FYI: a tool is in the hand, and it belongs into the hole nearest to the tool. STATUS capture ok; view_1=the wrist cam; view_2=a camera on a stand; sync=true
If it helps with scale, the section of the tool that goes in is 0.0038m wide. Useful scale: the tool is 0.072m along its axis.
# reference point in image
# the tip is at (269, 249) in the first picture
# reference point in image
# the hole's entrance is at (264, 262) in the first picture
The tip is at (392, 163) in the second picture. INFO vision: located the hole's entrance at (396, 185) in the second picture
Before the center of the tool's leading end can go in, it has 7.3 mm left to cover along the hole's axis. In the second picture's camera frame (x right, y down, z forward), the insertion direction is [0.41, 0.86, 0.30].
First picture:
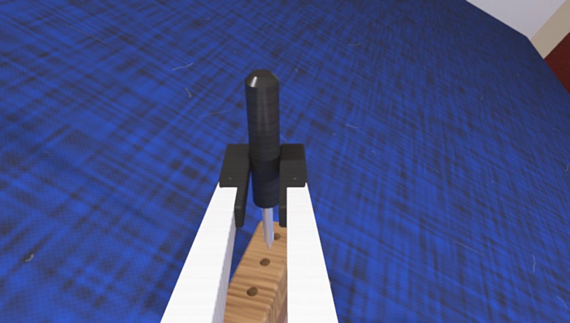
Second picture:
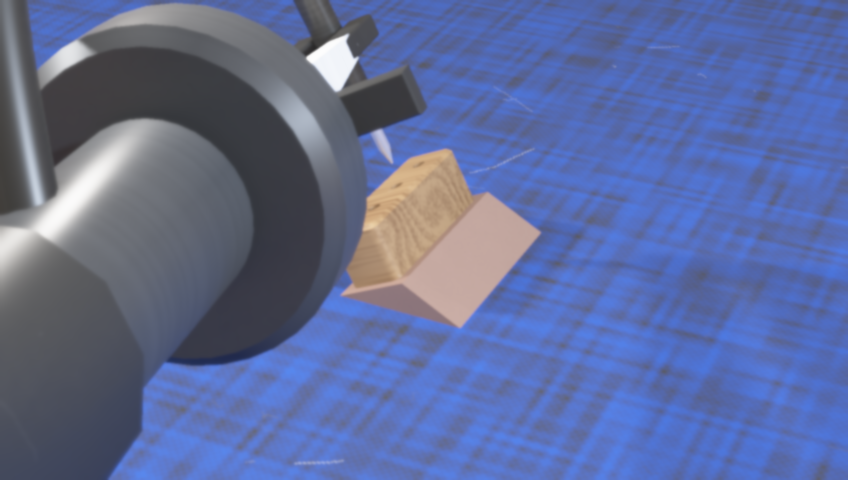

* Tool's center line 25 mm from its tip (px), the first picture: (266, 200)
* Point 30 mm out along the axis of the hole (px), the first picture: (262, 202)
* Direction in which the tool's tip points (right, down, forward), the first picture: [0.01, 0.80, 0.60]
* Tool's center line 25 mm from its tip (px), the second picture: (356, 92)
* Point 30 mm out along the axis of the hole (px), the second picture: (356, 99)
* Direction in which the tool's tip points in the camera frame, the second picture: [0.42, 0.84, 0.35]
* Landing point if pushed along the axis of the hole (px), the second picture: (401, 184)
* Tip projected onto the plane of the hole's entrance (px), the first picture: (269, 262)
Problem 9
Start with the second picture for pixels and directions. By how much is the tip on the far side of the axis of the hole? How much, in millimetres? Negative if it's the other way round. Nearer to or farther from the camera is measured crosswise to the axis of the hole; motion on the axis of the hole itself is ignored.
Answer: -0.9
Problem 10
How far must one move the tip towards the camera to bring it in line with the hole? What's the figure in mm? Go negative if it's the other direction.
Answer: -0.9
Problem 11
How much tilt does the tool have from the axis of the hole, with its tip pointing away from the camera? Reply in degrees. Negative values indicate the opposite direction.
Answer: 3
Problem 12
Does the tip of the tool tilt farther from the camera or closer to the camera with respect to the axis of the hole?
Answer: Farther
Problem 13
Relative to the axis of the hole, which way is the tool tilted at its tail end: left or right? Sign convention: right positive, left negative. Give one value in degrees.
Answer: -1
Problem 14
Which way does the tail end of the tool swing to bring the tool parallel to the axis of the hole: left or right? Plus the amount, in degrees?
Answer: 1 degree right
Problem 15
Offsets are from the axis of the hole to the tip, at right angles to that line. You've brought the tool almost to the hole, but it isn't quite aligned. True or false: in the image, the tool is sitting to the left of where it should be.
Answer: False
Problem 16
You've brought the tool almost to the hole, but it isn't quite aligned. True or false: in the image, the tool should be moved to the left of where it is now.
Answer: True
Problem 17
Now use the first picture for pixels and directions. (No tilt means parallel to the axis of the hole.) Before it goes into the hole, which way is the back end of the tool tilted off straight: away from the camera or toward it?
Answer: The back end is tilted 3° toward the camera.
